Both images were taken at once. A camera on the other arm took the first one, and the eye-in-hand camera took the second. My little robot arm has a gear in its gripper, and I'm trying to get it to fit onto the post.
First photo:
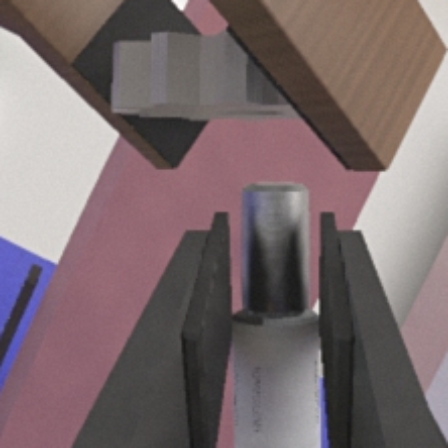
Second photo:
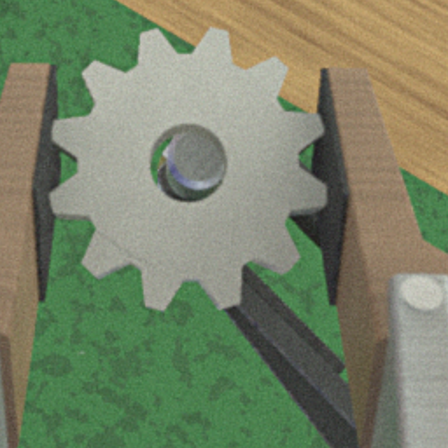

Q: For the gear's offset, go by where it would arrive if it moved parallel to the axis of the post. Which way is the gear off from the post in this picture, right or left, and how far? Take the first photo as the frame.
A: Left, 4.0 mm
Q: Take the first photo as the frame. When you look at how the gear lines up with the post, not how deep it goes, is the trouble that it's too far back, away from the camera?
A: No
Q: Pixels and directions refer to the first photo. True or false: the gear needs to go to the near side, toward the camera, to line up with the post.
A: False
